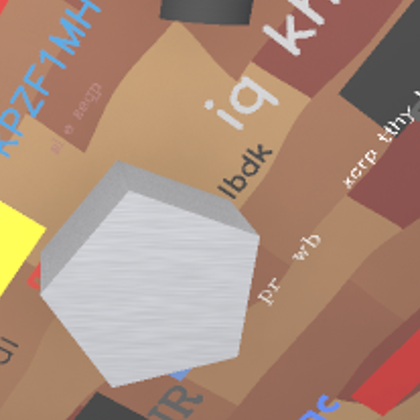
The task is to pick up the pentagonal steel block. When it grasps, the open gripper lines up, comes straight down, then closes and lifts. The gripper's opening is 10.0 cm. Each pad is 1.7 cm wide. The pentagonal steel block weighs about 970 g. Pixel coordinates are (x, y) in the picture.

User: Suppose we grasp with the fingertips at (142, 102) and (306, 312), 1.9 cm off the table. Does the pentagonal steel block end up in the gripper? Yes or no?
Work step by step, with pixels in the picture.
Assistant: Way in: clear.
The fingers overlap it by 1.7 cm from their tips.
They meet a corner or a slope.
That's too steep for friction to hold.
Answer: No
